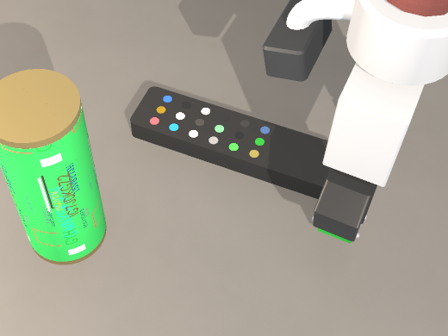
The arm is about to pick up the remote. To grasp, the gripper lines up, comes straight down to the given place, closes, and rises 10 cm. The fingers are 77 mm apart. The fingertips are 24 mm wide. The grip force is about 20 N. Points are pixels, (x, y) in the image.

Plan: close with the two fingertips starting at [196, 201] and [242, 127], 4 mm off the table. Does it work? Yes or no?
No
